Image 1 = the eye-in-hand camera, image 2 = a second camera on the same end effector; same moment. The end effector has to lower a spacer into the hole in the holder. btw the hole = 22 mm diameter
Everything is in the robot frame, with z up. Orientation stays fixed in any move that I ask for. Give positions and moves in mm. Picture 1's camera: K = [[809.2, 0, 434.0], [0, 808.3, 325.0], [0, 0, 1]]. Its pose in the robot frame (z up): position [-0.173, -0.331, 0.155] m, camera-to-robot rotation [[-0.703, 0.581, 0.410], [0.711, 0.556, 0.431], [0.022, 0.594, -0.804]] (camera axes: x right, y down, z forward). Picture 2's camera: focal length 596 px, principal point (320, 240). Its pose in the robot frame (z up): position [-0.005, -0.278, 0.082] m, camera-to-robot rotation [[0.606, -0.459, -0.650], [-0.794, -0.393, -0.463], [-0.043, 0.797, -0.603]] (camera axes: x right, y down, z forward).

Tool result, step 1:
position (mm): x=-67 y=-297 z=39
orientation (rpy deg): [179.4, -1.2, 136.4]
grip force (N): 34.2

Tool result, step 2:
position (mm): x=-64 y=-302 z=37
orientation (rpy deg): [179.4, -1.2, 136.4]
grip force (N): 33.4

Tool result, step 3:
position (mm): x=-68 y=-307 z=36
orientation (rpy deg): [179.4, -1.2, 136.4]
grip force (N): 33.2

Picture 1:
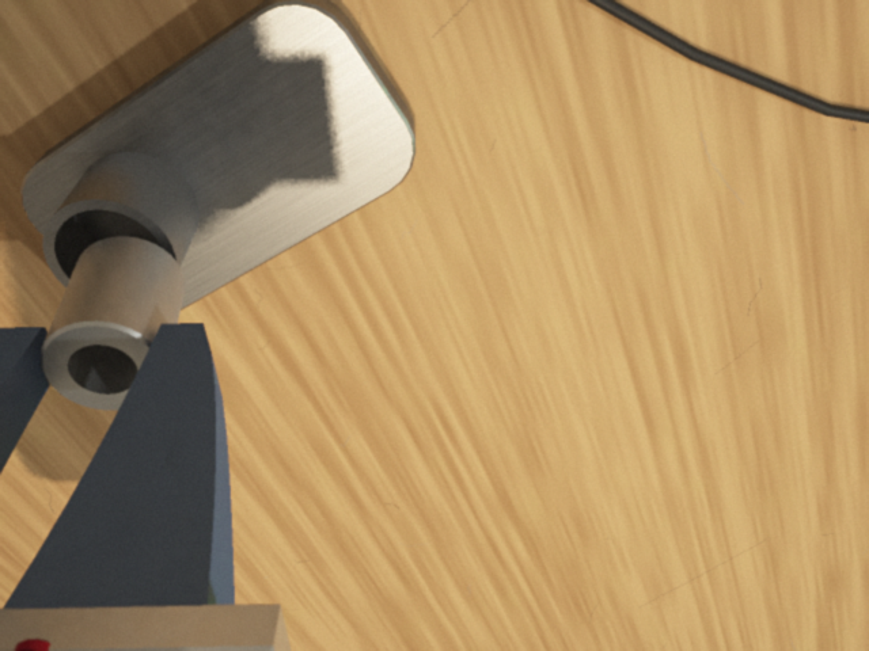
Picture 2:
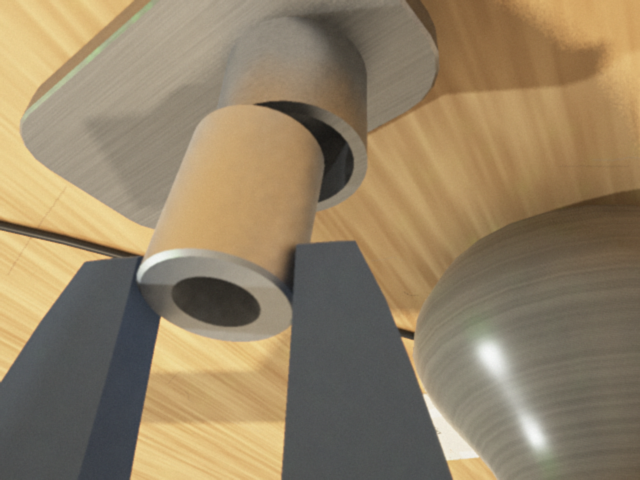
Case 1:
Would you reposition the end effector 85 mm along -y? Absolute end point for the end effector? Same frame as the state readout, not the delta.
x=-68 y=-392 z=36
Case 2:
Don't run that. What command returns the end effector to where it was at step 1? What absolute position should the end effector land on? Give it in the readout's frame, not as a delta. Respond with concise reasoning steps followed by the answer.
Now at x=-68 y=-307 z=36
Move by x=1 y=10 z=3
x: -68 + 1 = -67
y: -307 + 10 = -297
z: 36 + 3 = 39
Answer: x=-67 y=-297 z=39
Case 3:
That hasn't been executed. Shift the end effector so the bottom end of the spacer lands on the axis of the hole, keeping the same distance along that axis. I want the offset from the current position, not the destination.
x=0 y=-6 z=0
